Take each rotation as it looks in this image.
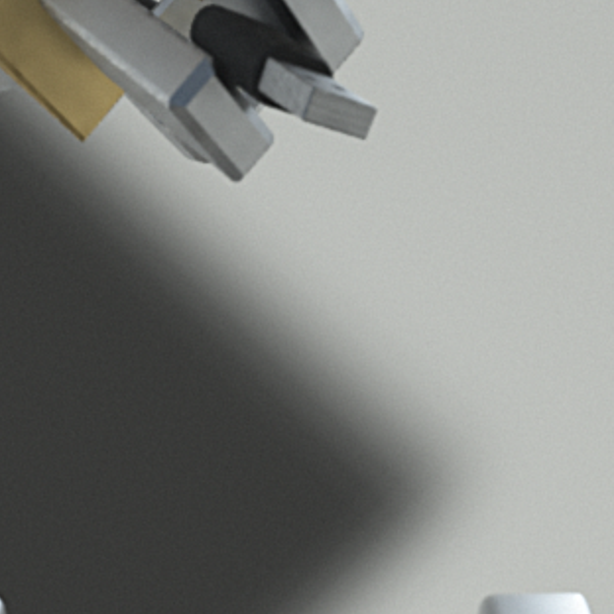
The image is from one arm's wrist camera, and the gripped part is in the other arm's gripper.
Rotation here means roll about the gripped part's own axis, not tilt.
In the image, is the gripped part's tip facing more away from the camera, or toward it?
toward
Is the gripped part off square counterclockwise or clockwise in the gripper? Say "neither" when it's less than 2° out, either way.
counterclockwise
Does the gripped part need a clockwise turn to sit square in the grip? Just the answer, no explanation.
yes
